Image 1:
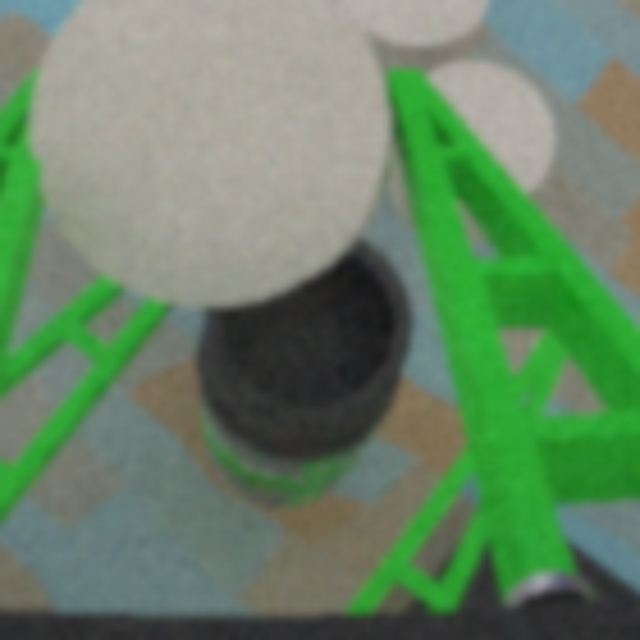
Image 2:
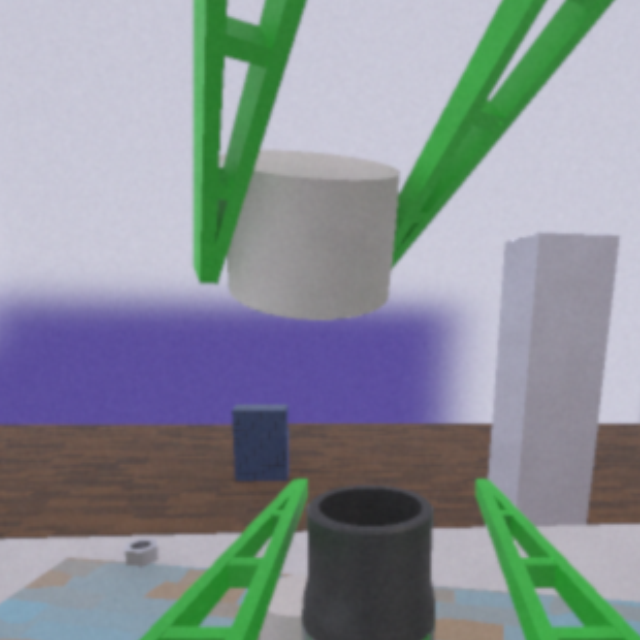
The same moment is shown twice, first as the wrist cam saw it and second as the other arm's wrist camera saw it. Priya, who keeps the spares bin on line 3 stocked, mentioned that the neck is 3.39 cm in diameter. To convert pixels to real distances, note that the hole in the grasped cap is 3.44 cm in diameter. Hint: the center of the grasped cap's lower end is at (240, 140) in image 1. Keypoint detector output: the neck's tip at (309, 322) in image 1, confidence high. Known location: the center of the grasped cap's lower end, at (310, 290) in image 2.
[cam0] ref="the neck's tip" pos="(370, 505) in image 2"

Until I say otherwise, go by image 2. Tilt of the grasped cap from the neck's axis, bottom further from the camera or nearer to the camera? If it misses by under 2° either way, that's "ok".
further

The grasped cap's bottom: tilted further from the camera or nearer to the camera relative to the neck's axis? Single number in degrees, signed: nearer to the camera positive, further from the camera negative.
-19

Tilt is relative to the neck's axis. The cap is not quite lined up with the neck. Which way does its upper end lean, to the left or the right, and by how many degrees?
To the right, 2°

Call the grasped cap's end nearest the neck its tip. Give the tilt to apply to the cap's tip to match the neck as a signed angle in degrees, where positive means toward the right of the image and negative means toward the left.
+2°

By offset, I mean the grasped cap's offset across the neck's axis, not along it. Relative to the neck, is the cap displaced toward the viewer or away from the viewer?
Away from the viewer
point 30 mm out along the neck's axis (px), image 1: (320, 274)
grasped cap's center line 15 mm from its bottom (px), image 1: (223, 133)
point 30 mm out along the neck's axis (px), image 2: (372, 395)
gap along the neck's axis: 55.5 mm
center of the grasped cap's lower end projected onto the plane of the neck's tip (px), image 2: (313, 502)
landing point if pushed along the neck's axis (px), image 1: (237, 259)
